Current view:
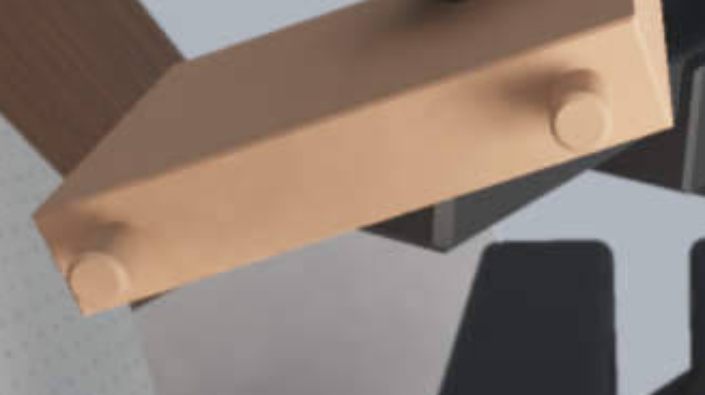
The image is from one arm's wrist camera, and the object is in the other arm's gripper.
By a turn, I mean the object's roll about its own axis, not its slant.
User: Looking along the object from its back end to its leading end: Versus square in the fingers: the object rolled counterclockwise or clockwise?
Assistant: Clockwise
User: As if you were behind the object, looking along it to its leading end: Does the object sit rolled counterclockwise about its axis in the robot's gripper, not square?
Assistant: No
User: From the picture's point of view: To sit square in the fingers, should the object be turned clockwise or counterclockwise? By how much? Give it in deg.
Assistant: 23.8° clockwise
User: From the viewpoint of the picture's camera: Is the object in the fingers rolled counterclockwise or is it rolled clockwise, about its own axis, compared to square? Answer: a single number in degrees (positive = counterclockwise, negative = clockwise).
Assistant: 23.8
